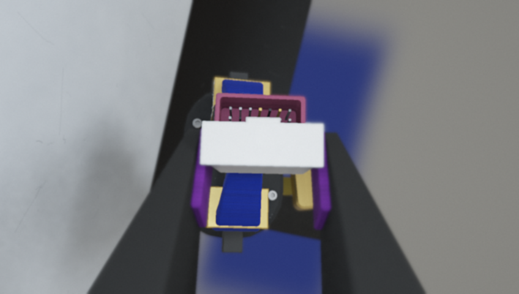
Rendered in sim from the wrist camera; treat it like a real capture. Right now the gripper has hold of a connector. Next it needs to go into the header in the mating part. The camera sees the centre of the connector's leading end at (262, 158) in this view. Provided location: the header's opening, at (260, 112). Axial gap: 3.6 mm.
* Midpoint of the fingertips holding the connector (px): (262, 142)
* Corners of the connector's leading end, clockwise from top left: (219, 142), (304, 144), (304, 174), (218, 172)
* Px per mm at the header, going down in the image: 3.2
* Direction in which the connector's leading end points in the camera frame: [-0.01, 0.15, 0.99]
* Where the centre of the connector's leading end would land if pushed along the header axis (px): (261, 160)
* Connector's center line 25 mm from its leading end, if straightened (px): (269, 136)
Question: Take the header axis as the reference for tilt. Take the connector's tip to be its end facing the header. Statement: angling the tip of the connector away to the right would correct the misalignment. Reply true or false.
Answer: false
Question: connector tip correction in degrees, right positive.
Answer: -3
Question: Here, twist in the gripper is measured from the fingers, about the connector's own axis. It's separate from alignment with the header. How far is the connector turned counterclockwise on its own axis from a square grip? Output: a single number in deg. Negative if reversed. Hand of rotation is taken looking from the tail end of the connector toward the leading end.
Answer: 0
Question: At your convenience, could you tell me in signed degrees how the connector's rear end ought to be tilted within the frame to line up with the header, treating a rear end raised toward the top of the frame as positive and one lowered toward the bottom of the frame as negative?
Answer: +4°
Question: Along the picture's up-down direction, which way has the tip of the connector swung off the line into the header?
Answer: Upward
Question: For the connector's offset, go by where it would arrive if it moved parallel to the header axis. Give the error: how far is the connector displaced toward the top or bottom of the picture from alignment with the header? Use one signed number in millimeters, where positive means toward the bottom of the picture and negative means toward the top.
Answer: +15 mm
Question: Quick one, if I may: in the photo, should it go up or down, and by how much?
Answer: Up, 15 mm
